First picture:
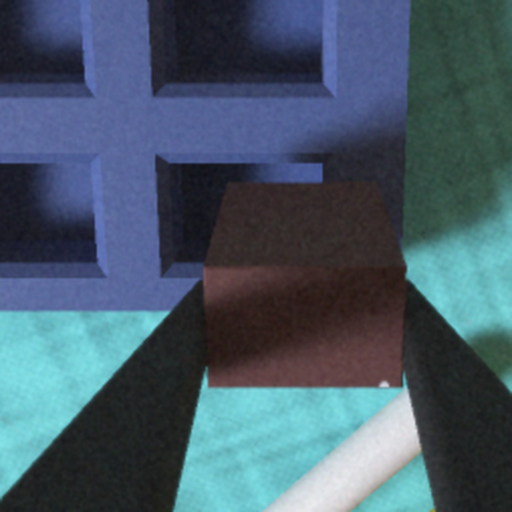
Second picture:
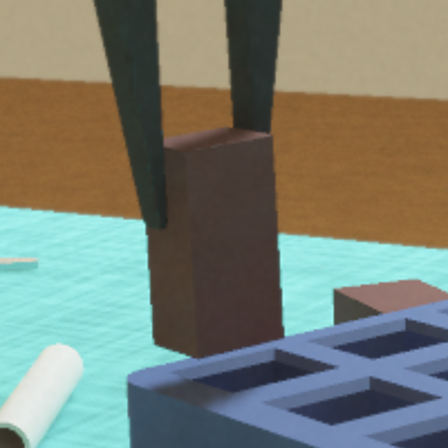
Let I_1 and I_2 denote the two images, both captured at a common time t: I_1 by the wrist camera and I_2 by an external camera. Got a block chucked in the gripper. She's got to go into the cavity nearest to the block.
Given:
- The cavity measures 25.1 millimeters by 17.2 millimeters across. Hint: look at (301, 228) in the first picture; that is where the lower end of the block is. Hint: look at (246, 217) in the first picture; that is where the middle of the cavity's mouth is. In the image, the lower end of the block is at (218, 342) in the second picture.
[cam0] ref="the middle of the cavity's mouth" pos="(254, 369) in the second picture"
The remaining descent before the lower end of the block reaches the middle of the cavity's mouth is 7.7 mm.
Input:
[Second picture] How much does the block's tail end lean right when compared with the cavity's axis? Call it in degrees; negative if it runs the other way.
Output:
0
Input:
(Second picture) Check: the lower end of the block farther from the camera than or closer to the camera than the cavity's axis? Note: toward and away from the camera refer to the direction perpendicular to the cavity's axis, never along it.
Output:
Closer
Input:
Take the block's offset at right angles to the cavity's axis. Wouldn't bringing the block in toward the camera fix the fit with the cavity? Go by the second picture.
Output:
No
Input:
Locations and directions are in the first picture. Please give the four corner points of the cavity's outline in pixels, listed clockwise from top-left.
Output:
(167, 165), (323, 165), (322, 266), (172, 266)
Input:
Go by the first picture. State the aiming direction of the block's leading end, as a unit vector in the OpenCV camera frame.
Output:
[-0.01, -0.31, 0.95]
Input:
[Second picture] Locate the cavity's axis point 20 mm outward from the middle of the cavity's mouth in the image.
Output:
(249, 277)
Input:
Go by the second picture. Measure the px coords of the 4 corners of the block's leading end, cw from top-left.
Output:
(153, 345), (238, 325), (284, 339), (198, 359)
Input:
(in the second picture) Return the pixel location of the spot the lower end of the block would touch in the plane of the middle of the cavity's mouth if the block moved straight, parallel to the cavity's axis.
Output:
(220, 377)
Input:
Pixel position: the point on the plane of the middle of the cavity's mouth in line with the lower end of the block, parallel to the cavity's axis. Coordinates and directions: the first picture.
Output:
(302, 216)
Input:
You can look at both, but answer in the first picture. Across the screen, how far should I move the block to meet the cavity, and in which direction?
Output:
9 mm to the left
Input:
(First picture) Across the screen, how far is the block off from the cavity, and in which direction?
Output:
9 mm to the right
